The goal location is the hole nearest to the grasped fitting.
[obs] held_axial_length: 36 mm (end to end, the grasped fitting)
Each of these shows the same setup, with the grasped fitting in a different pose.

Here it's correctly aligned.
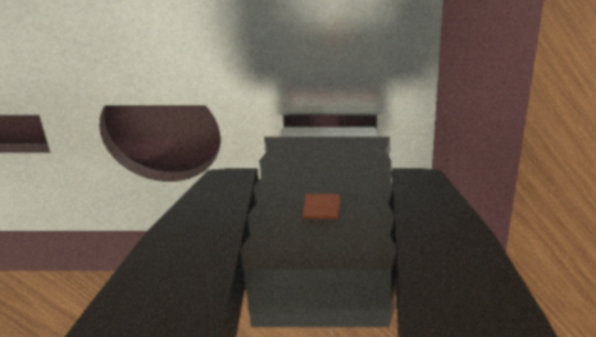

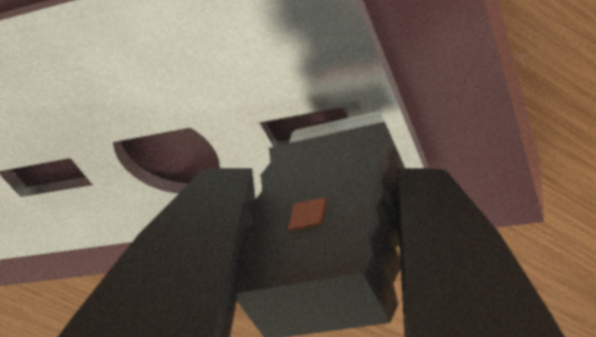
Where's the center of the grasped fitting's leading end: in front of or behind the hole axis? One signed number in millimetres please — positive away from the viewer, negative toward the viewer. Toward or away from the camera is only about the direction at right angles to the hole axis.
-6

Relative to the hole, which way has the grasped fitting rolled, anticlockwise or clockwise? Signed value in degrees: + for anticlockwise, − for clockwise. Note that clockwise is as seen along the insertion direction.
+1

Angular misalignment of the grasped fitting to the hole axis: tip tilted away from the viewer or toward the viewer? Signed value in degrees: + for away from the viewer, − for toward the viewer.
+3

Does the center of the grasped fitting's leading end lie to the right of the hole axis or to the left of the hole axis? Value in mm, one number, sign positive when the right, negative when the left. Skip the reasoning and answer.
+6

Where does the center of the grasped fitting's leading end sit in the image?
(343, 134)

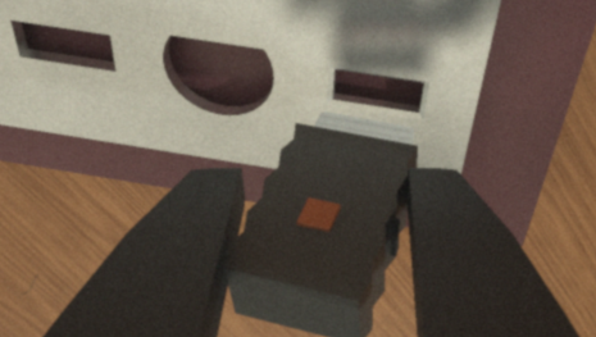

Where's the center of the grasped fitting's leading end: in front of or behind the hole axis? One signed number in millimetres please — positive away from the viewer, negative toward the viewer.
0

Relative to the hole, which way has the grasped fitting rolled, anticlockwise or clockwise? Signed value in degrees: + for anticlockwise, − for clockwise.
+5

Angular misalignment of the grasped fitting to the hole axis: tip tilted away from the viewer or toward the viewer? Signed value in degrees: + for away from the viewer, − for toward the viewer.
-6

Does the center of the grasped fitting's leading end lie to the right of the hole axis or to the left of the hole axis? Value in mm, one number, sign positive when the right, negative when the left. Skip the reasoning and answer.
0

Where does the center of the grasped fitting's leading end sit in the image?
(368, 132)

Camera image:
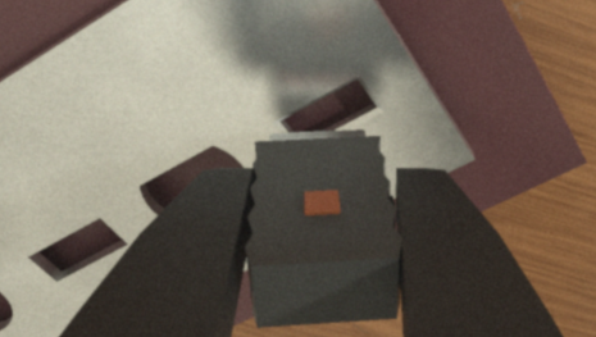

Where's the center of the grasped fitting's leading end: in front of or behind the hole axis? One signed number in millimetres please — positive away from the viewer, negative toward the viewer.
+2

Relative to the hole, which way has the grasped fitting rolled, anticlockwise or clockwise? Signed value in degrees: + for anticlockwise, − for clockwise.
-31

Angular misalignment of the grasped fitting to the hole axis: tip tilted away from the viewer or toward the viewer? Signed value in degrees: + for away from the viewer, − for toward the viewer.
+2

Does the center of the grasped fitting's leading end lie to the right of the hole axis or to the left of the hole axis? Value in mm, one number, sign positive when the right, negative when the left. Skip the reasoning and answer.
-2

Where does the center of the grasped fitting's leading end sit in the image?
(317, 147)

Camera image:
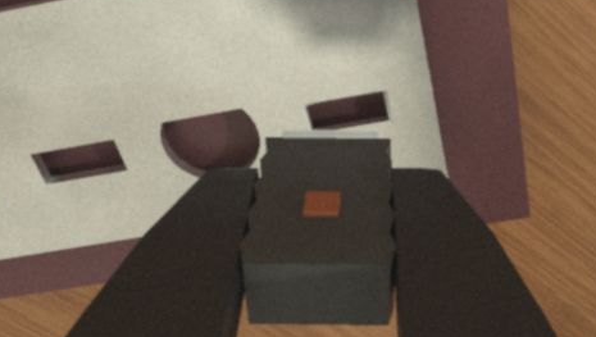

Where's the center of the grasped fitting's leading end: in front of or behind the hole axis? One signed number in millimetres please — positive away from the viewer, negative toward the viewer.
-8

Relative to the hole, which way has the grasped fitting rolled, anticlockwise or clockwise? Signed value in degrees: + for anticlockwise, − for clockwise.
-12

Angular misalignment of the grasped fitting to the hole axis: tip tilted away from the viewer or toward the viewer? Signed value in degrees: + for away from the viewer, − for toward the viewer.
0

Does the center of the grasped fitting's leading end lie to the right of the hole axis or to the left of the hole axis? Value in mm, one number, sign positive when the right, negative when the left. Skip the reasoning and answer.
-3

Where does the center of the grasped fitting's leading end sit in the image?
(330, 145)
